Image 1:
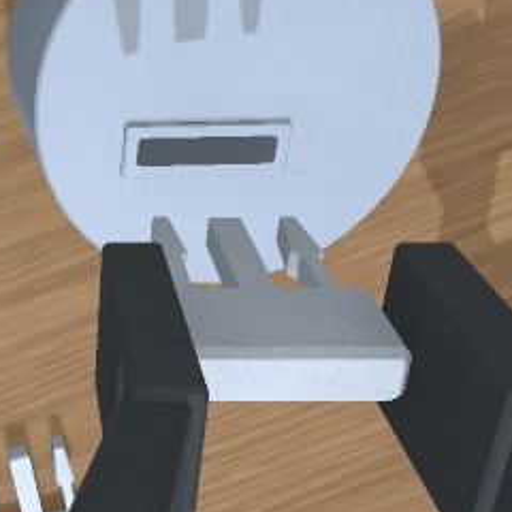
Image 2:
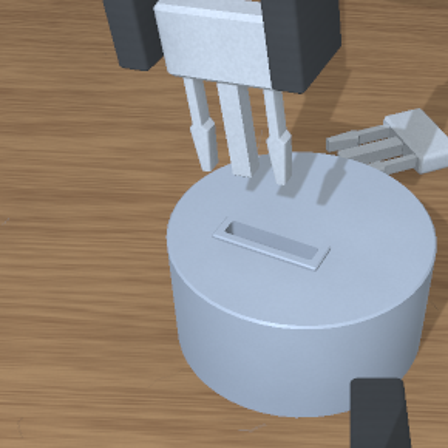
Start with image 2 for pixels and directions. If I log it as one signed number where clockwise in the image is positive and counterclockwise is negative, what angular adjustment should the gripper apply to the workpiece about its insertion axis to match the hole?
2°
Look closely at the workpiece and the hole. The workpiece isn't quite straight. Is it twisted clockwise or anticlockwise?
anticlockwise
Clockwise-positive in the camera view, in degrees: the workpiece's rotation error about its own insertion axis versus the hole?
-2°
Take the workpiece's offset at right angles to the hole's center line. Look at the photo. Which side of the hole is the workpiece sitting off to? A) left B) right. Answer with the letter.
A
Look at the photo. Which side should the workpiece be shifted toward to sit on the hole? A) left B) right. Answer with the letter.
B
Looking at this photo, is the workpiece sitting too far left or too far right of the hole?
It's sitting too far left.
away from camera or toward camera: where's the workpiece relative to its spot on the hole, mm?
toward camera, 1.6 mm
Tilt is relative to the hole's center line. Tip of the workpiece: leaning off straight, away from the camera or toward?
Toward
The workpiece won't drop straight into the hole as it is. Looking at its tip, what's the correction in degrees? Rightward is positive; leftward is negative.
-7°
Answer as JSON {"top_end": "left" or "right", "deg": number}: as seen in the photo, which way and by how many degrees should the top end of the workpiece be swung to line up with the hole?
{"top_end": "right", "deg": 7}
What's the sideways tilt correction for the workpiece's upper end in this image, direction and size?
Right, 7°
